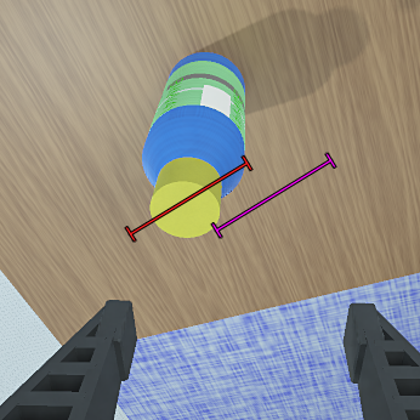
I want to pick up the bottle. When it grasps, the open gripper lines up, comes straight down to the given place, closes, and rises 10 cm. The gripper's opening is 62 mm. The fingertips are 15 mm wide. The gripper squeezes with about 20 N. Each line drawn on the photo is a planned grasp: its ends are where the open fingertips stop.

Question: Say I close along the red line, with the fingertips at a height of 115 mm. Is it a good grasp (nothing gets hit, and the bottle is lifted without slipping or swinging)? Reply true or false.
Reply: true
